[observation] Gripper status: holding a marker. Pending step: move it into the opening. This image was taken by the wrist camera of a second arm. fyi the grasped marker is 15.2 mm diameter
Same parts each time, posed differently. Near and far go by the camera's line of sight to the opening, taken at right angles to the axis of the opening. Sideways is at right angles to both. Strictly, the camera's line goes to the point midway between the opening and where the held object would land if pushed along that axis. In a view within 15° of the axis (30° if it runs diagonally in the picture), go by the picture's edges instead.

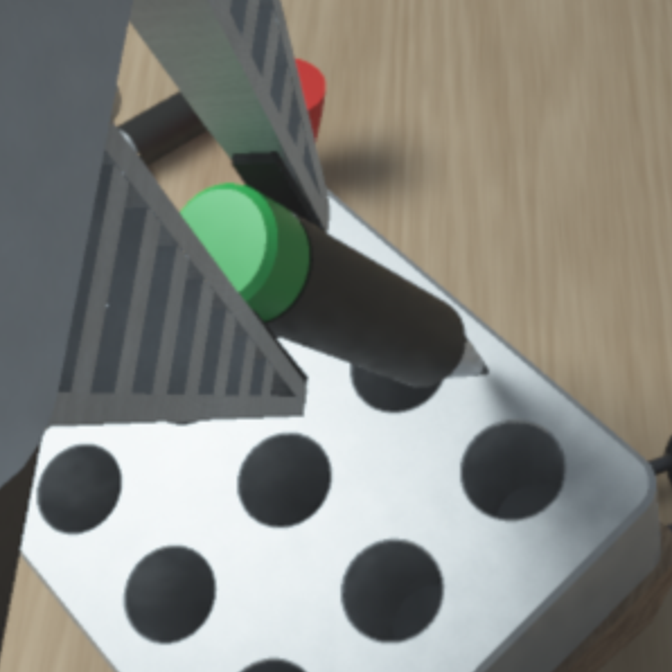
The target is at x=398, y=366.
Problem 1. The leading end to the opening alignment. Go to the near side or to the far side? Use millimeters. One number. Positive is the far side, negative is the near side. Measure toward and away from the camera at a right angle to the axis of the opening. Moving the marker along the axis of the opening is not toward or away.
10
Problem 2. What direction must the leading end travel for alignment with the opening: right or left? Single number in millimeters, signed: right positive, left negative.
-15
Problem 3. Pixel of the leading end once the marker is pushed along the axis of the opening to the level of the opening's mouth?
x=486, y=371

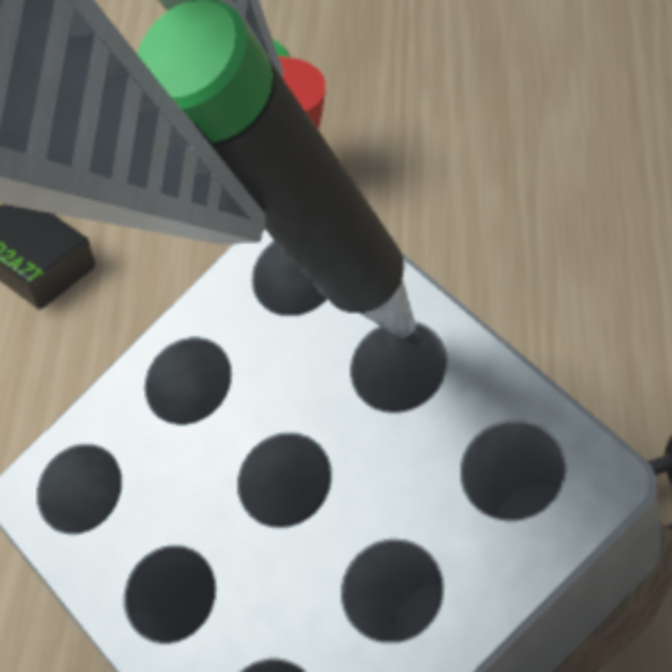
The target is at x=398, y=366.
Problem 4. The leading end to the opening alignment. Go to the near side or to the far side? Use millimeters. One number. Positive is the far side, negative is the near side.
-2
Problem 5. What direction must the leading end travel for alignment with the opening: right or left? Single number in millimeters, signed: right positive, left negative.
-6
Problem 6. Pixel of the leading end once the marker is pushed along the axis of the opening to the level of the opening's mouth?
x=417, y=342

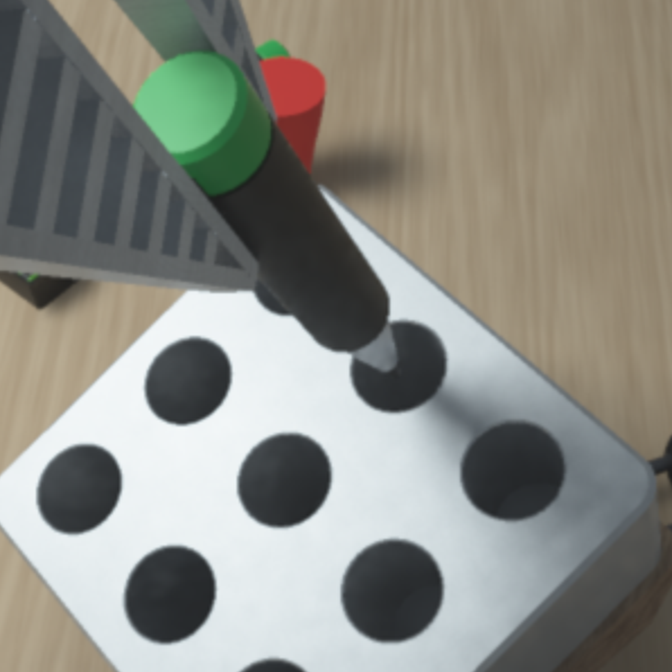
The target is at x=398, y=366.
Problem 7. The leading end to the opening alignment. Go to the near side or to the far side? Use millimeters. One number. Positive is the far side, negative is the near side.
1
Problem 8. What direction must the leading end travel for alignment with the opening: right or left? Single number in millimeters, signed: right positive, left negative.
1
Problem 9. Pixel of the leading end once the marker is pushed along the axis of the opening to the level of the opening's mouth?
x=397, y=374

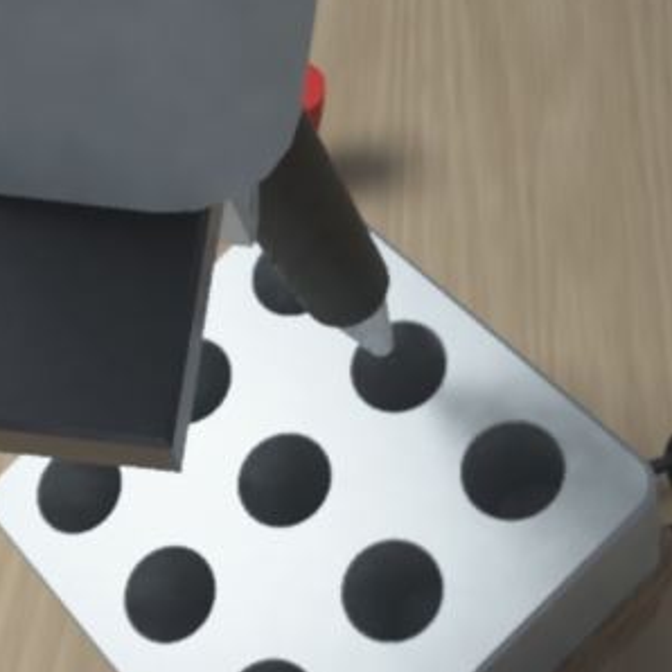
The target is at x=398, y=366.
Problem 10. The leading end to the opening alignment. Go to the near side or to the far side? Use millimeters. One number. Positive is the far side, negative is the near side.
3
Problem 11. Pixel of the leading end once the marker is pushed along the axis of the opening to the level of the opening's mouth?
x=402, y=379
